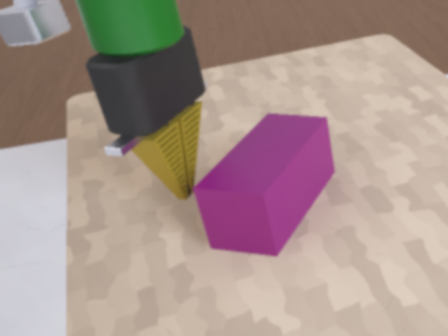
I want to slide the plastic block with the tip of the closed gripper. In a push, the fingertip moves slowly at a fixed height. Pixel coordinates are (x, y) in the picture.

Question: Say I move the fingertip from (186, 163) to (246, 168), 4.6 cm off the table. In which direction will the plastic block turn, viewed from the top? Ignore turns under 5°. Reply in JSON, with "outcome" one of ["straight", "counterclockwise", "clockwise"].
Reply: {"outcome": "counterclockwise"}
